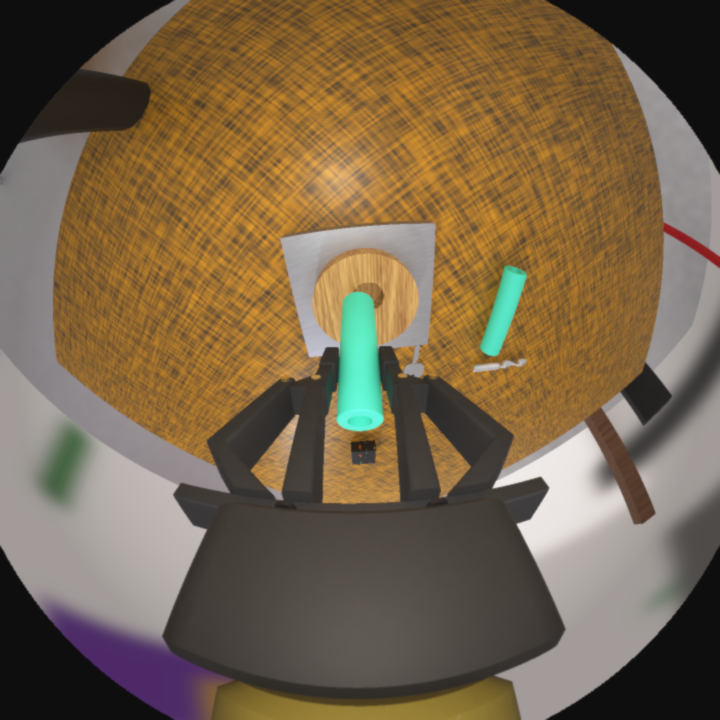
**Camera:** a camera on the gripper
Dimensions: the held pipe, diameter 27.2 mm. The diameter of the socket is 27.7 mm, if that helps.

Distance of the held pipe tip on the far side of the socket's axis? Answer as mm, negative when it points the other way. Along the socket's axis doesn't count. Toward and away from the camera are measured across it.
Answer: 1.3

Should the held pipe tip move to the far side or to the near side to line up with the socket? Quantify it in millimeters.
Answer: near side, 1.3 mm

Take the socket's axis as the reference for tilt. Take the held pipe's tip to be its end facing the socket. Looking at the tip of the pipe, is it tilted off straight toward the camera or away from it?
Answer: Toward

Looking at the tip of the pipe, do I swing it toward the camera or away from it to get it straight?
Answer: Away

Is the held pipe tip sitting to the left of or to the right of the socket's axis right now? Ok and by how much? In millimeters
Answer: left, 10.1 mm

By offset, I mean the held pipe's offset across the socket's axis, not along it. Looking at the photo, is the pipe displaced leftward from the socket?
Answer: Yes
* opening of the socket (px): [368, 297]
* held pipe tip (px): [358, 304]
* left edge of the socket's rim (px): [353, 300]
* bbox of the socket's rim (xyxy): [352, 283, 383, 310]
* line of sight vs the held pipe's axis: 37°
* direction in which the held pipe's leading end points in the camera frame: [-0.02, -0.76, 0.65]
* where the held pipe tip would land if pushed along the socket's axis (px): [357, 300]
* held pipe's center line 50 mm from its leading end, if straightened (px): [362, 338]
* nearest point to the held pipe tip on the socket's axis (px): [369, 301]
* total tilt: 9°
